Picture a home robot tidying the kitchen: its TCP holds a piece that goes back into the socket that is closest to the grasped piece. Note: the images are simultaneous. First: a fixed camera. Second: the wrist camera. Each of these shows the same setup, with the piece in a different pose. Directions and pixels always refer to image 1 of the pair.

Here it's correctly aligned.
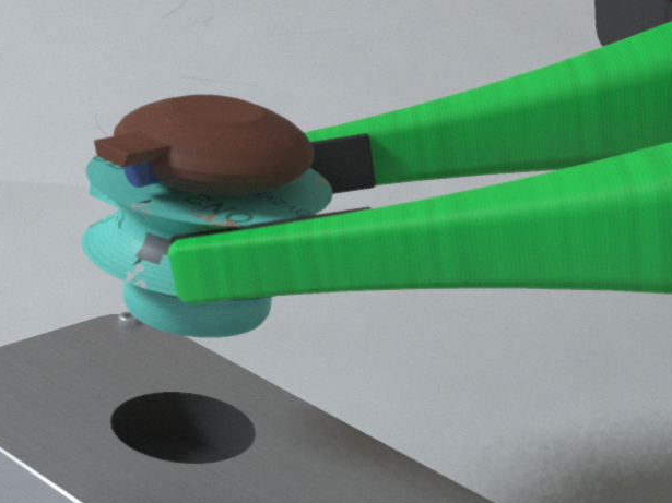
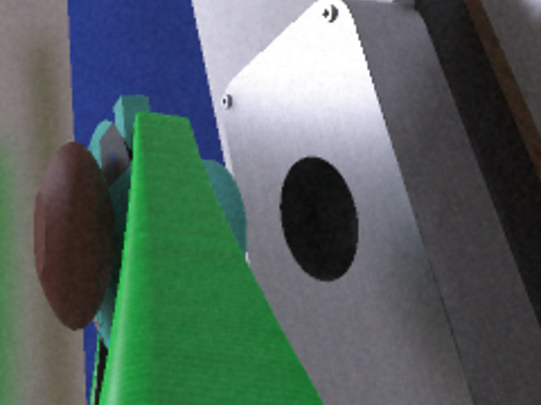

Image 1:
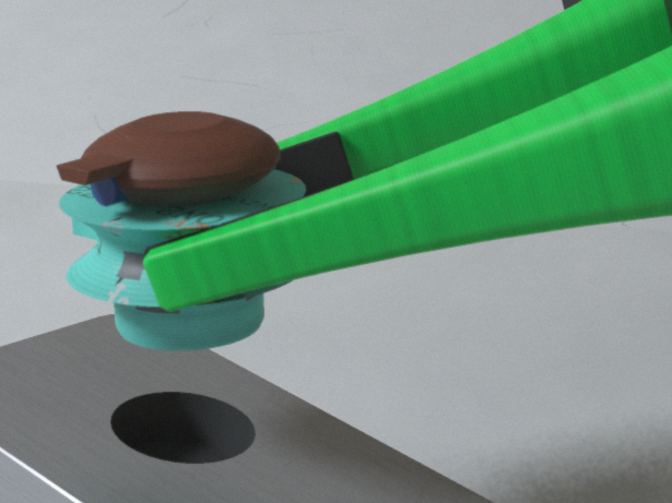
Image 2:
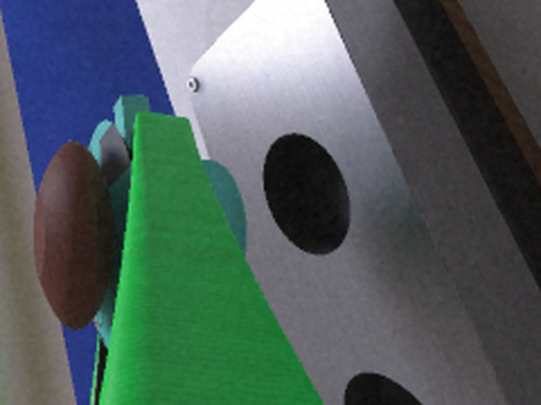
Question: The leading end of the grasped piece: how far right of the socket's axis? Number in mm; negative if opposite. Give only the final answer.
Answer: -0.7
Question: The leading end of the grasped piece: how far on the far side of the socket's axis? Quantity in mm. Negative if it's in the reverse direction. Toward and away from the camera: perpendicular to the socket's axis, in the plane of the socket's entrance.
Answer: -2.7
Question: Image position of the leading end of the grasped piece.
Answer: [190, 325]
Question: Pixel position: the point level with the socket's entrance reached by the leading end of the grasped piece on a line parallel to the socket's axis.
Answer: [178, 433]
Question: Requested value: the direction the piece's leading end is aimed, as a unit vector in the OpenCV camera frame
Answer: [0.06, 0.92, 0.39]

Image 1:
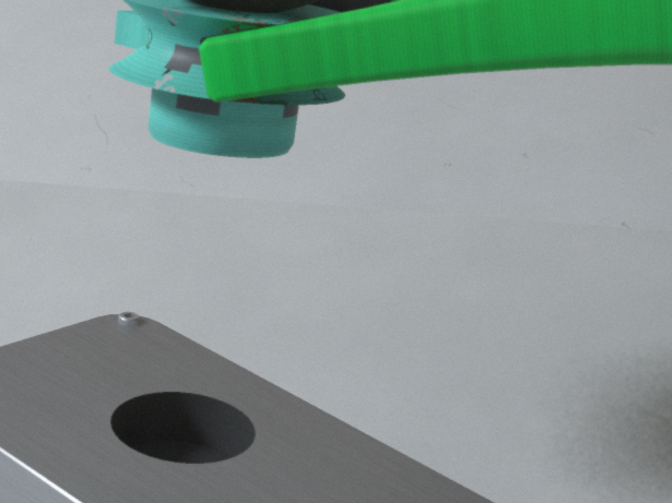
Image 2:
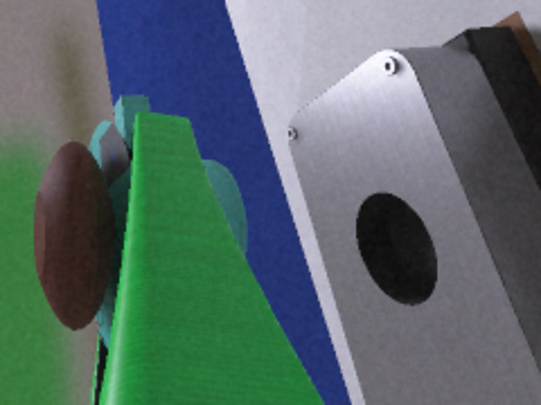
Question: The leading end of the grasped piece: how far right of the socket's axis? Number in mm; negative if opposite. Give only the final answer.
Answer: 1.1
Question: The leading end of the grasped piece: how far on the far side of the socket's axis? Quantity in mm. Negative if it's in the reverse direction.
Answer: 16.8
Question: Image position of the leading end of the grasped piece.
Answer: [219, 141]
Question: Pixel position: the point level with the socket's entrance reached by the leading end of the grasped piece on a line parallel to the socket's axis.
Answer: [193, 385]
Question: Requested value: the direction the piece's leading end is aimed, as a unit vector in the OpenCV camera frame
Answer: [-0.11, 0.93, 0.36]

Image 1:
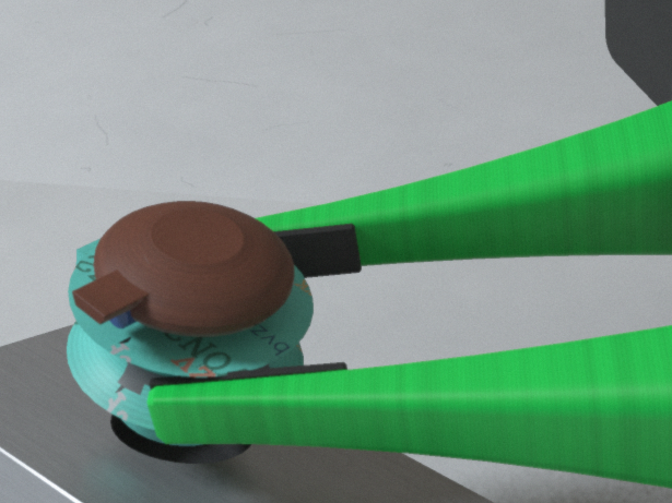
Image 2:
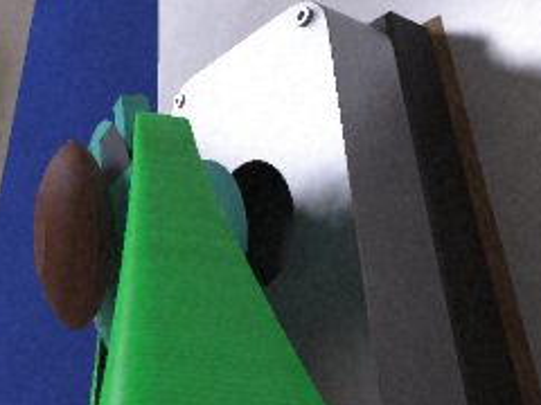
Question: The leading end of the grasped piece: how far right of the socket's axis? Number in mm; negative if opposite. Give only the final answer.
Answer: -0.9
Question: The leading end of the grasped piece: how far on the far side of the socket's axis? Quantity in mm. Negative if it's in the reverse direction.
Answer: -1.9
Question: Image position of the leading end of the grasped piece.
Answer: [181, 397]
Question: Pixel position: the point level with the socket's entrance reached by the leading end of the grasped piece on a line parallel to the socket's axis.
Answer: [177, 430]
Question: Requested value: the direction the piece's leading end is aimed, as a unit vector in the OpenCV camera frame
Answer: [-0.07, 0.74, 0.67]
